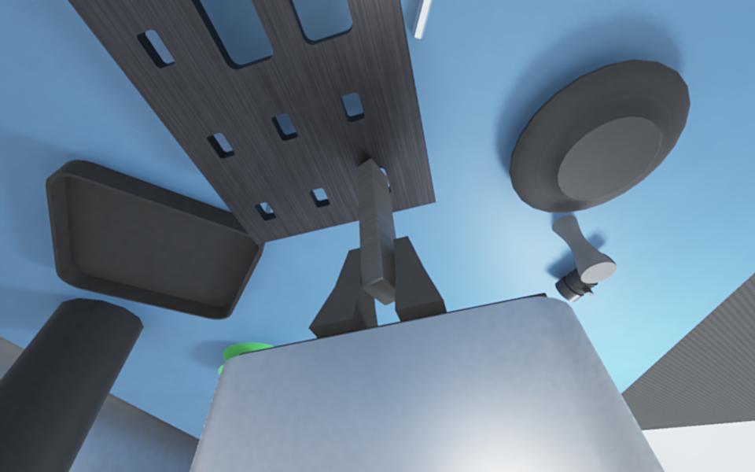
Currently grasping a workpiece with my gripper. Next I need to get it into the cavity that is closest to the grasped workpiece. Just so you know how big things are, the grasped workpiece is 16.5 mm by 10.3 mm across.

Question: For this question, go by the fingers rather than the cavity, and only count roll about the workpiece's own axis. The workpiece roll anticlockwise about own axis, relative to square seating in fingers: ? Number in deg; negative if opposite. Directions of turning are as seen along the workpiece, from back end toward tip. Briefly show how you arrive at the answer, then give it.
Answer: Across its tip, its midline runs from (365, 176) to (378, 168)
Square in the fingers, that would run from (364, 174) to (380, 170)
So it's rolled about 19° anticlockwise
Final answer: 19

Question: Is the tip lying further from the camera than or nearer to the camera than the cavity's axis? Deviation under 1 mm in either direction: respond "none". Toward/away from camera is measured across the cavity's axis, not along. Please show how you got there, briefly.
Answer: Tip at (372, 172), cavity at (377, 183)
Gap along the axis ≈ 0.3 mm
Pushed straight in, it lands at (372, 172)
Its miss has a component of 11.9 px nearer to the camera
Scale that way ≈ 1.45 px/mm
Offset = 11.9 / 1.45 = 8.2 mm
Final answer: nearer

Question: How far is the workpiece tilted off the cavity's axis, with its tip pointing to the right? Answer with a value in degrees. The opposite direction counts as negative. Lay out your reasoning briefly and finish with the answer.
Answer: Tip at (372, 172)
50 mm back along its center line: (378, 232)
If it were straight, that would be at (376, 232)
The difference has a component of 2.0 px to the right
At about 2.17 px/mm, that's 2.0 / 2.17 = 0.9 mm
Its back end leans asin(0.9 / 50) = 1° that way, so its tip points to the left
Final answer: -1

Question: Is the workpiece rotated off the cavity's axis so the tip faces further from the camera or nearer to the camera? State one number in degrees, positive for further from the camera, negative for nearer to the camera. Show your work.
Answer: Tip at (372, 172)
50 mm back along its center line: (378, 232)
If it were straight, that would be at (376, 232)
The difference has a component of 0.9 px further from the camera
At about 1.58 px/mm, that's 0.9 / 1.58 = 0.6 mm
Its back end leans asin(0.6 / 50) = 1° that way, so its tip points nearer to the camera
Final answer: -1

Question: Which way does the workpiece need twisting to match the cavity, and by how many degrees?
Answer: Clockwise, 21°

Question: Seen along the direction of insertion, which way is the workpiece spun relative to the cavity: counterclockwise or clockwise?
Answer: It's spun counterclockwise.
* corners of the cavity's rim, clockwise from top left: (362, 173), (384, 167), (391, 193), (371, 198)
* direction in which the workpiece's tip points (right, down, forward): [-0.07, -0.70, 0.71]
